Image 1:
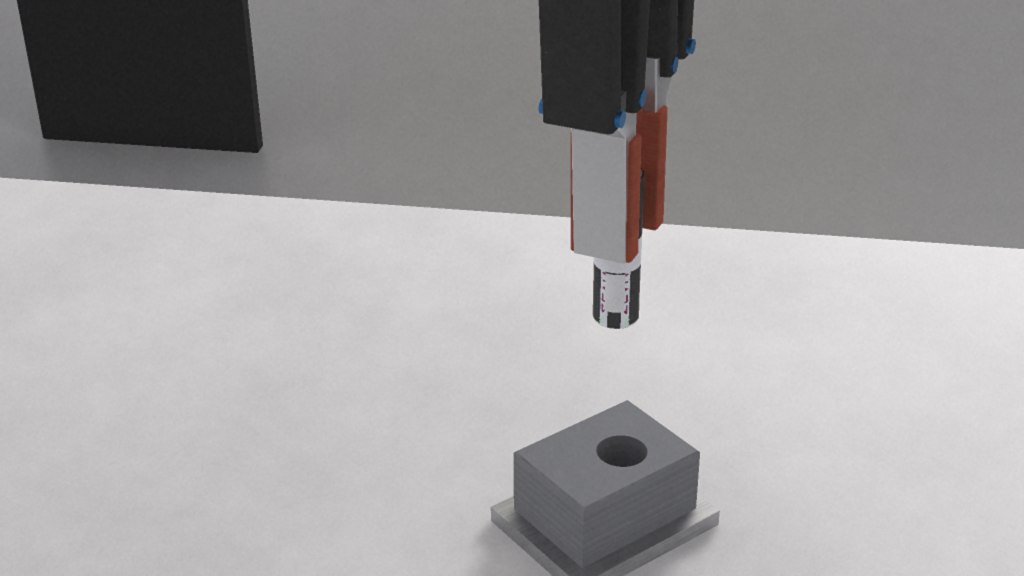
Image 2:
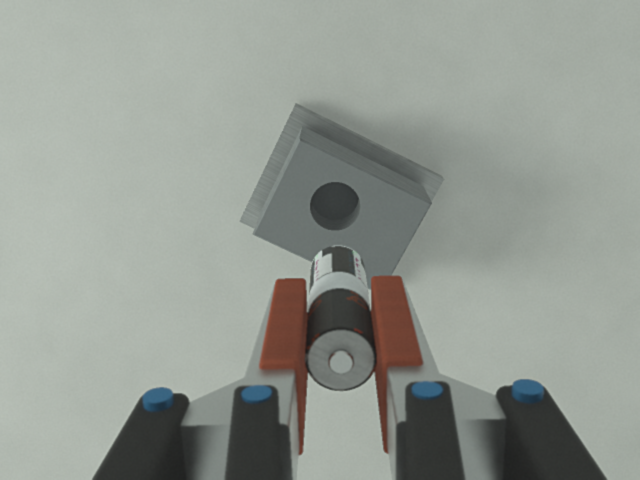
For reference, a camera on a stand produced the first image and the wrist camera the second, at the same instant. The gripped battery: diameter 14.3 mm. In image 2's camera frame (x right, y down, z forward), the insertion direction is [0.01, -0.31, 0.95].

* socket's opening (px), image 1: (621, 450)
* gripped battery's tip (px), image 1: (615, 317)
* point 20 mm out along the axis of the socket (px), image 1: (623, 400)
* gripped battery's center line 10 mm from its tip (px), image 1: (616, 289)
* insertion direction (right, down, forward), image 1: [0.01, 0.85, 0.52]
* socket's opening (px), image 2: (335, 206)
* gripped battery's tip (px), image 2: (337, 270)
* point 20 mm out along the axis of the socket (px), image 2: (335, 223)
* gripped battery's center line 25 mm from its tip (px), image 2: (339, 308)
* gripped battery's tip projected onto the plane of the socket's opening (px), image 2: (336, 216)
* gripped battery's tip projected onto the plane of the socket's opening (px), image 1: (611, 448)

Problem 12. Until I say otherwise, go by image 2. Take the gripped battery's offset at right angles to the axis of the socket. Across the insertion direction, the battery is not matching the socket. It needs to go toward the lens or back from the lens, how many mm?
Toward the lens, 3.6 mm.

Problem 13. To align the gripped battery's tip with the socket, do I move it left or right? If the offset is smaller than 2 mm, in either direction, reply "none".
none

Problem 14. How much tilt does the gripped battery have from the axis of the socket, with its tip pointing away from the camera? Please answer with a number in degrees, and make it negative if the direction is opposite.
0

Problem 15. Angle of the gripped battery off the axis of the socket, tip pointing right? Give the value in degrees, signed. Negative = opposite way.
0
